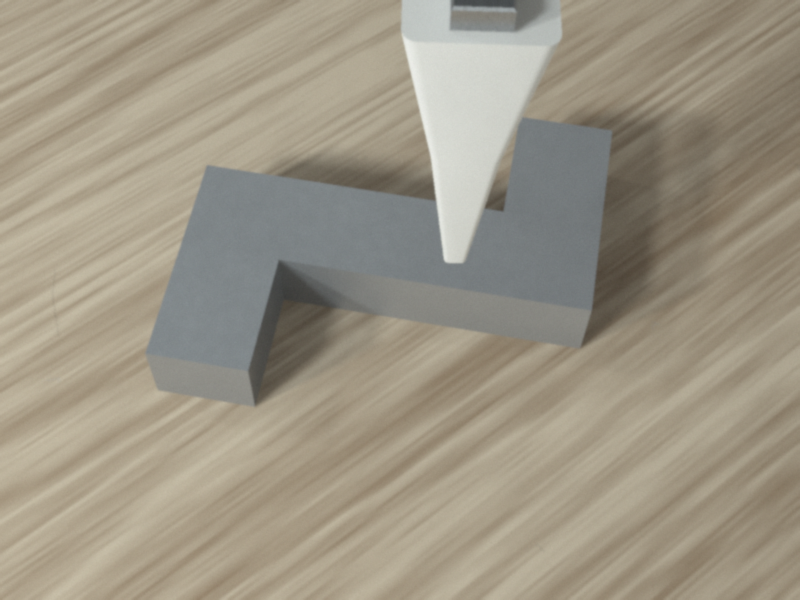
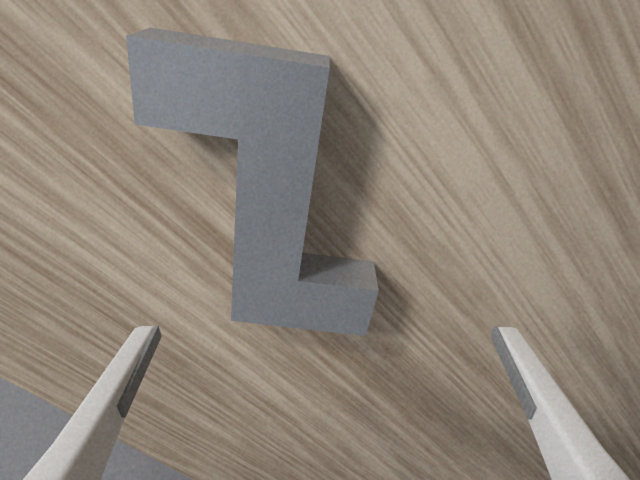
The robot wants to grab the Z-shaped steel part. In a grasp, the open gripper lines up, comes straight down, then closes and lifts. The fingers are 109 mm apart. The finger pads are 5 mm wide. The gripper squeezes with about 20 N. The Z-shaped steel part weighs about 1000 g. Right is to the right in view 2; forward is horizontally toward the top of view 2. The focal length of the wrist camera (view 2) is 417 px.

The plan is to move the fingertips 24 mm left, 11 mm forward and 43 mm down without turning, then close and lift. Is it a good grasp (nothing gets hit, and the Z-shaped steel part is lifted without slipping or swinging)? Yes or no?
No

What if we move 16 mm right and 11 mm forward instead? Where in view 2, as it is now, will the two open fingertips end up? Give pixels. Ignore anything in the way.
(202, 307) and (549, 307)

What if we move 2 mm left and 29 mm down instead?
(180, 277) and (461, 277)
